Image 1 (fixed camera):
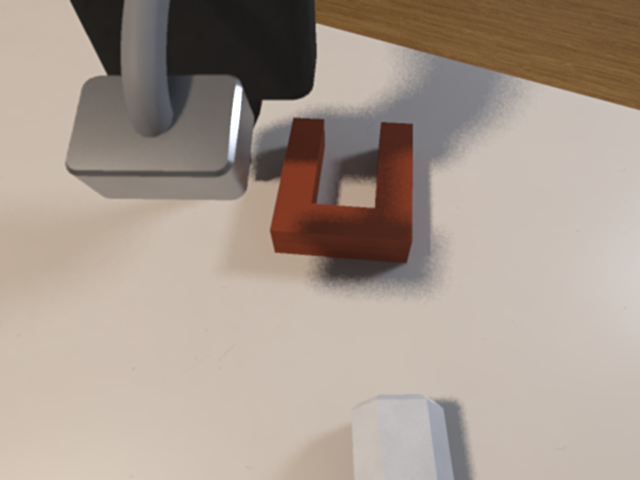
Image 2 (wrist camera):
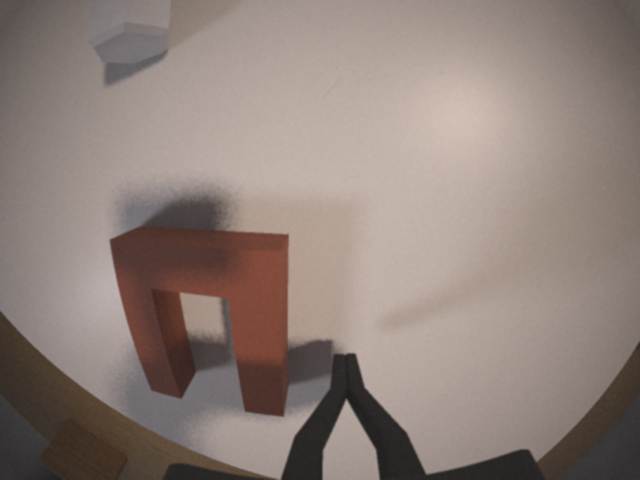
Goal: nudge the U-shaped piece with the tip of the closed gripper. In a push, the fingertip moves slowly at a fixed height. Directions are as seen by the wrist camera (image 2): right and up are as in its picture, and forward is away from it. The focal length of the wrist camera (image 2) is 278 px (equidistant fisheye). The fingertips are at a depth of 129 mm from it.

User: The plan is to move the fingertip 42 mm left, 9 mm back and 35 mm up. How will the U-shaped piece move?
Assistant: It slides, and turns counterclockwise by about 15° (seen from above).

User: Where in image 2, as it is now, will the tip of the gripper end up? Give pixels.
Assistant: (253, 297)

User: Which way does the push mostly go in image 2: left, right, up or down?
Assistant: left

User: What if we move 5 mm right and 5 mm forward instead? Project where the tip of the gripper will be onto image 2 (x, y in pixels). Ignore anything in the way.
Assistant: (353, 357)

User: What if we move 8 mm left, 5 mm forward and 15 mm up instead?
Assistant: (328, 331)

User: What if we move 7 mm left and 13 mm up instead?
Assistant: (331, 337)

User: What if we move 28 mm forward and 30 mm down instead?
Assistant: (339, 384)
